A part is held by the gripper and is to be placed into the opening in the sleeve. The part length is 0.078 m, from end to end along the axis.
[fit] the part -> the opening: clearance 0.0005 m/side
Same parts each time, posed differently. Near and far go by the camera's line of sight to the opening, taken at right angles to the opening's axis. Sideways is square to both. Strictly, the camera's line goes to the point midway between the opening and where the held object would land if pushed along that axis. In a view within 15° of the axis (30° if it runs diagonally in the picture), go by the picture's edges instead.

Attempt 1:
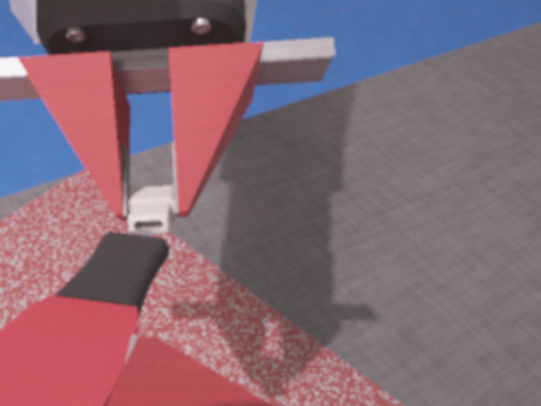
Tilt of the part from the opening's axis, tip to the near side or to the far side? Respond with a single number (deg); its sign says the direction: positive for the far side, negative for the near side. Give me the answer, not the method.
-2.2

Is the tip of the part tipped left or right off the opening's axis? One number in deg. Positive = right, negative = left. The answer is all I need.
7.0
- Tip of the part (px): [145, 231]
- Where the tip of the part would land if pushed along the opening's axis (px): [148, 219]

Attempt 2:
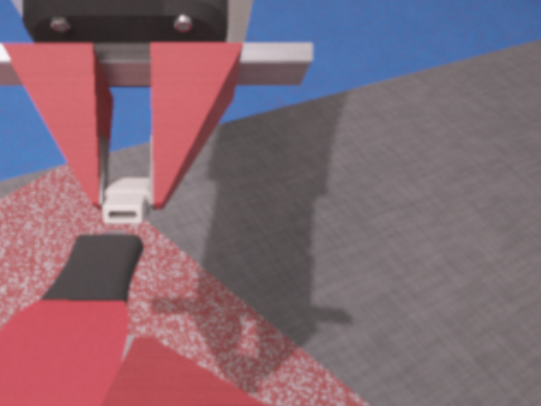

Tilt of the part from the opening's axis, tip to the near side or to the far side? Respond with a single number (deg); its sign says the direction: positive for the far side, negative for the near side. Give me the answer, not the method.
0.0

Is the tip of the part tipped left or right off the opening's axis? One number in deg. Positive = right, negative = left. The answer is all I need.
0.0
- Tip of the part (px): [115, 230]
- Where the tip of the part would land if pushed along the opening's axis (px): [122, 215]

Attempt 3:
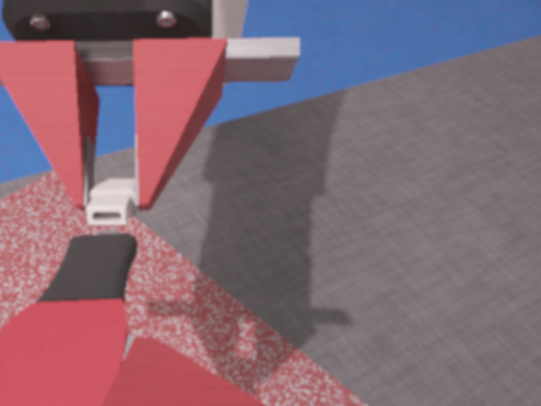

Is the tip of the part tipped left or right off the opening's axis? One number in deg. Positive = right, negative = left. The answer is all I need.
-1.5
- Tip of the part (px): [109, 231]
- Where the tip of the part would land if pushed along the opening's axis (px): [114, 219]

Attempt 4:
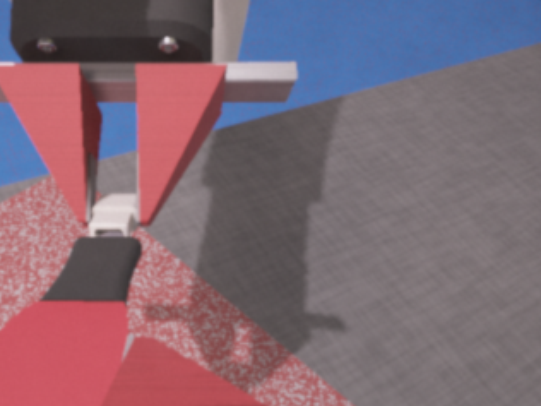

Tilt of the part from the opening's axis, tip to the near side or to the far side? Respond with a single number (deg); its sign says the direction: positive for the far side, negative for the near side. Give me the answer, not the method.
0.9

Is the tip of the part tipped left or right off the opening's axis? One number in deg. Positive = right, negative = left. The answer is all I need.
0.0
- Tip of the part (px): [114, 233]
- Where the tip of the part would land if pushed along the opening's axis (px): [121, 218]

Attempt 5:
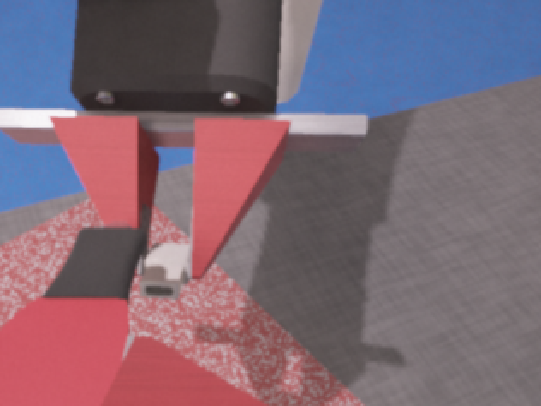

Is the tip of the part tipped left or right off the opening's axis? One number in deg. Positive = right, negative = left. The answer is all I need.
-5.9
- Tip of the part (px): [119, 223]
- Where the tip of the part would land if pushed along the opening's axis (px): [122, 218]

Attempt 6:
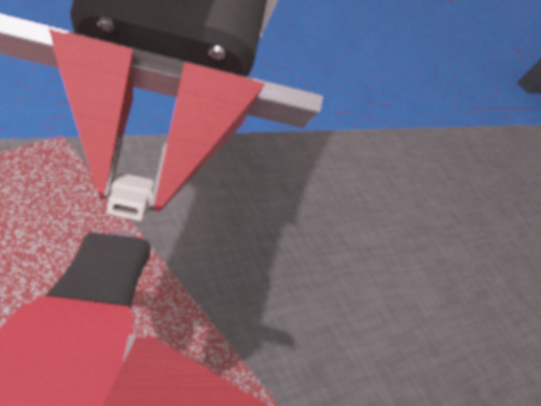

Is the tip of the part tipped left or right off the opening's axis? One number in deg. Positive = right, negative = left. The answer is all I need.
2.1
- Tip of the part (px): [124, 231]
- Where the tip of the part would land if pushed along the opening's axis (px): [135, 202]

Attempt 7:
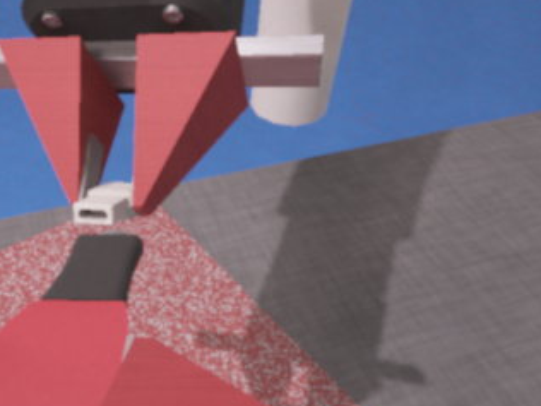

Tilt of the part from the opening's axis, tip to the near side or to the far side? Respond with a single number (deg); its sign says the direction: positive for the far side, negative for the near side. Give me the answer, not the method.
8.3

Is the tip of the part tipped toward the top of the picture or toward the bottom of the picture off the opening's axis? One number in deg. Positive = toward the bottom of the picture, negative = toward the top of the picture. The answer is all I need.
-11.4
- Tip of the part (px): [115, 230]
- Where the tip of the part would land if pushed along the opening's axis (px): [116, 230]

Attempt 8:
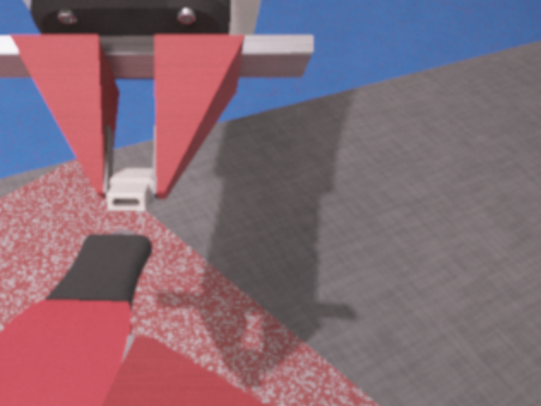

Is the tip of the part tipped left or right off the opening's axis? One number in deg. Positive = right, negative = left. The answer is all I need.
1.2
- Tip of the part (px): [125, 231]
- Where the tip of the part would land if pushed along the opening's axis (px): [135, 209]
